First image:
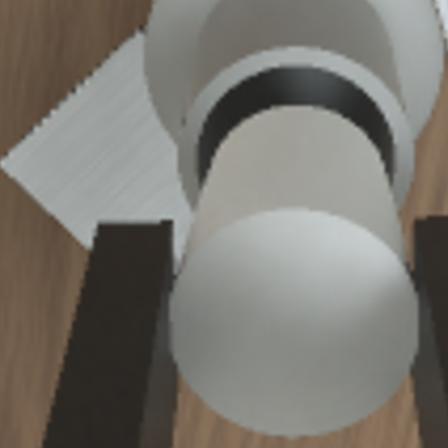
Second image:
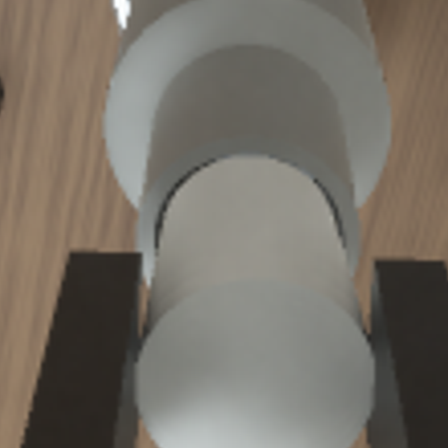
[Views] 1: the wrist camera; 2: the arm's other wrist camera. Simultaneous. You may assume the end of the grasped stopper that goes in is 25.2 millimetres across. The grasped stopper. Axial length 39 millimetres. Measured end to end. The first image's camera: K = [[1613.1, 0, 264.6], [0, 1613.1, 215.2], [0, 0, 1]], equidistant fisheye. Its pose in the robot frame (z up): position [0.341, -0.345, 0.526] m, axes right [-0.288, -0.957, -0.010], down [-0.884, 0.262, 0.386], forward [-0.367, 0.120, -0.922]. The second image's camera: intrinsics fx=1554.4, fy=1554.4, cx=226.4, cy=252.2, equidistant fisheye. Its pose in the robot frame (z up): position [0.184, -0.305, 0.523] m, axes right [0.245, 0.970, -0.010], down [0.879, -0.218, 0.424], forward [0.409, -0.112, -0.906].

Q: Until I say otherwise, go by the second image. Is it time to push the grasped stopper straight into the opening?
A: Not yet. Shift the grasped stopper 3 mm to the far side. Then slide it straight in.
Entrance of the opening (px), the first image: (295, 160)
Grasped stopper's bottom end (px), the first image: (297, 190)
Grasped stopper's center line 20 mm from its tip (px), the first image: (295, 253)
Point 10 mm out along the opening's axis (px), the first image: (296, 189)
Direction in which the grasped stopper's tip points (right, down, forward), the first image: [0.03, -0.38, 0.93]
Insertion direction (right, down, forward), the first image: [0.01, -0.39, 0.92]
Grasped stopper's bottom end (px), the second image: (248, 235)
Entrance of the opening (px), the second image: (248, 241)
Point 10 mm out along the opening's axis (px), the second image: (248, 273)
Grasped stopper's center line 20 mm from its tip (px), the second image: (251, 305)
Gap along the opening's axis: 4 mm
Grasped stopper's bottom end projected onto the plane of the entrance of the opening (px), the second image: (248, 224)
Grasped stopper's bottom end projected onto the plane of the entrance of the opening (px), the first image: (297, 179)

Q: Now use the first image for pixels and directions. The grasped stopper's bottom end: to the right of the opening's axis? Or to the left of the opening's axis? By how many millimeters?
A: 0 mm
